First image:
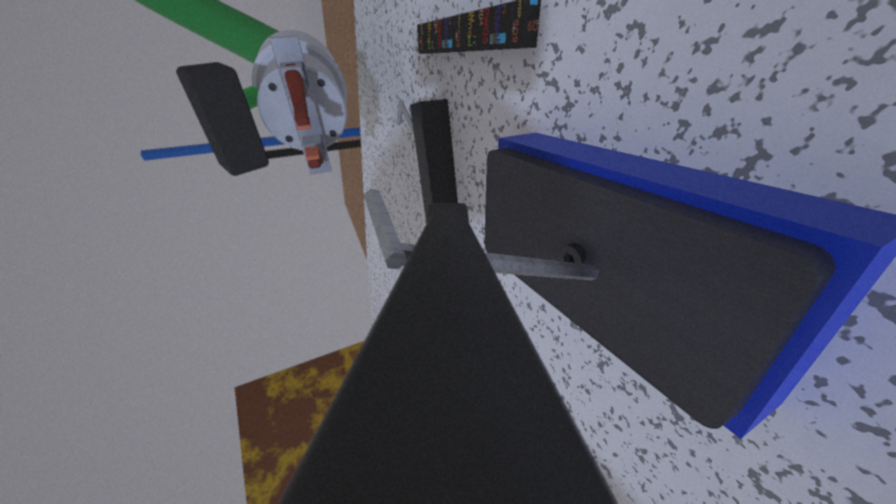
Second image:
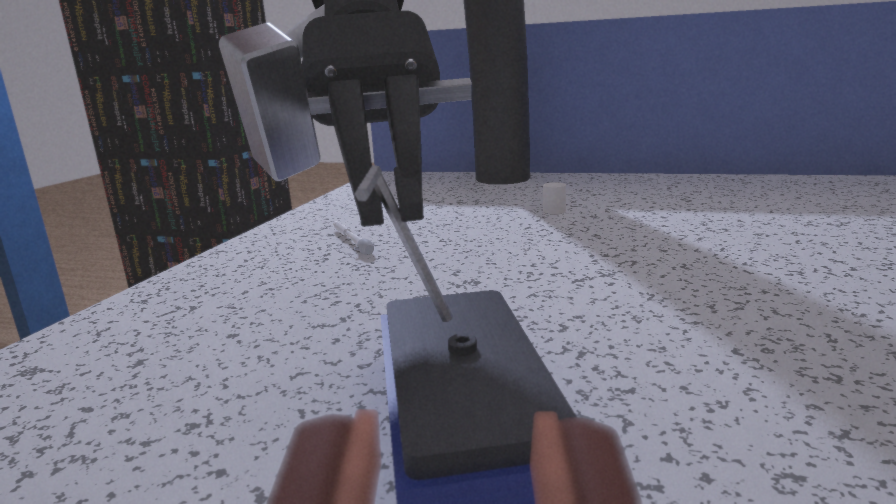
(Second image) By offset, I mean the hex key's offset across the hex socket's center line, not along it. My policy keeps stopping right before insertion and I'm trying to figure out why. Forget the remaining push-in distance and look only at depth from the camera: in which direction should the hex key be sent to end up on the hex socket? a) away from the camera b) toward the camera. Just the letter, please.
b
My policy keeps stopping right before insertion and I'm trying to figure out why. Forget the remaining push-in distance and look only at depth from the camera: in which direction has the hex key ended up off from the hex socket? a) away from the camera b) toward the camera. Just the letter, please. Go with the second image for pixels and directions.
a
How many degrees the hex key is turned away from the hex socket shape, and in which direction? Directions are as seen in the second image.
13° clockwise
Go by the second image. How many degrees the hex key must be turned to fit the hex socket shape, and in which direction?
13° counterclockwise
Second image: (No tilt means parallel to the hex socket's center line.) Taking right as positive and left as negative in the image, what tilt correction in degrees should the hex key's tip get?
-21°
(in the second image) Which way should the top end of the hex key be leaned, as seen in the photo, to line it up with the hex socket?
Right
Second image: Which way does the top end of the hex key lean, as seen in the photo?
Left
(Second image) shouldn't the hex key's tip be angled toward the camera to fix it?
yes
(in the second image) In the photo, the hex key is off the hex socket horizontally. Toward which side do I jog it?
The right side
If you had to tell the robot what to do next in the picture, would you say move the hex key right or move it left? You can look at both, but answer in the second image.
I'd say move it right.
